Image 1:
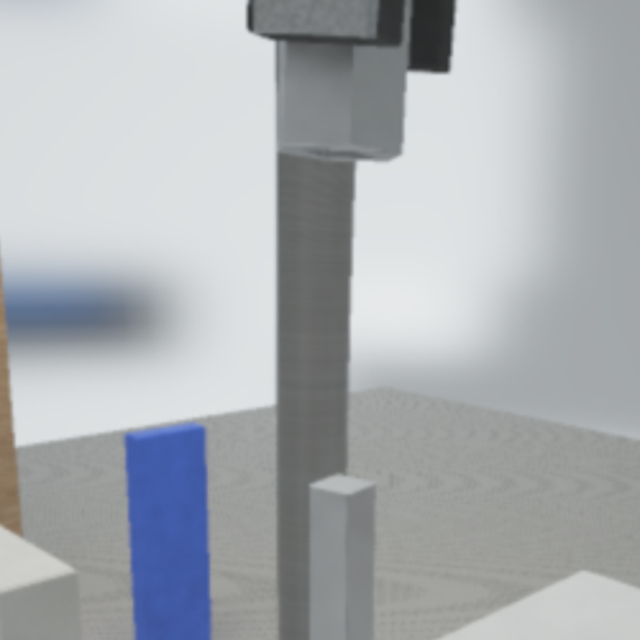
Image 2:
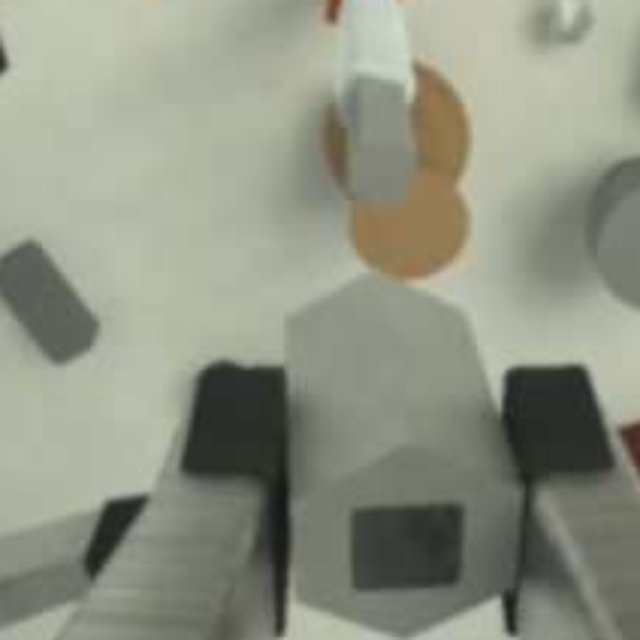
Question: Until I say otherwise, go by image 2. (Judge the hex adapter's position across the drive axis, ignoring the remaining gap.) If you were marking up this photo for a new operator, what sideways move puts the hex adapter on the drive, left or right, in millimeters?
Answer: Right, 2.8 mm
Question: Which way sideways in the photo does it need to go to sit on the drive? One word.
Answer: right
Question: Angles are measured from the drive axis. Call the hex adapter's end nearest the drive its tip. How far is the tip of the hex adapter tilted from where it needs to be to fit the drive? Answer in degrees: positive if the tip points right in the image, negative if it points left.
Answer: -3°
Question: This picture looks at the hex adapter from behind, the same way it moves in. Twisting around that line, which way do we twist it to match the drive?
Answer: Clockwise.
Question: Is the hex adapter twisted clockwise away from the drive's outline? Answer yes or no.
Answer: No
